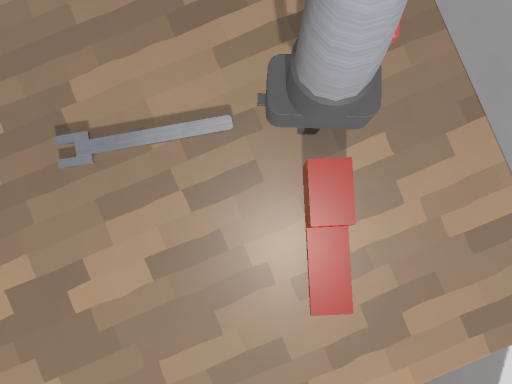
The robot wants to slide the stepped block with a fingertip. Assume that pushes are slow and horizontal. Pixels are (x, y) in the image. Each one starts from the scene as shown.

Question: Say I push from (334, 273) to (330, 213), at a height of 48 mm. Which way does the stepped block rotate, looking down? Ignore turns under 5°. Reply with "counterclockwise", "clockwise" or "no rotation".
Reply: no rotation

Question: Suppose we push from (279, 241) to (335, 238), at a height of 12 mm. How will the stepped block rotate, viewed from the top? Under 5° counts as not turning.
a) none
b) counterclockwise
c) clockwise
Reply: b

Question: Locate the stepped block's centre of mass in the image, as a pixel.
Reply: (328, 212)

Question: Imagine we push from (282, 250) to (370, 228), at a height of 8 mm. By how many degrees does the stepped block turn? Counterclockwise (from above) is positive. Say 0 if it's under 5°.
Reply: 59

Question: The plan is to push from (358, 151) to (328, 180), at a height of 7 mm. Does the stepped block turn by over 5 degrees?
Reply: Yes
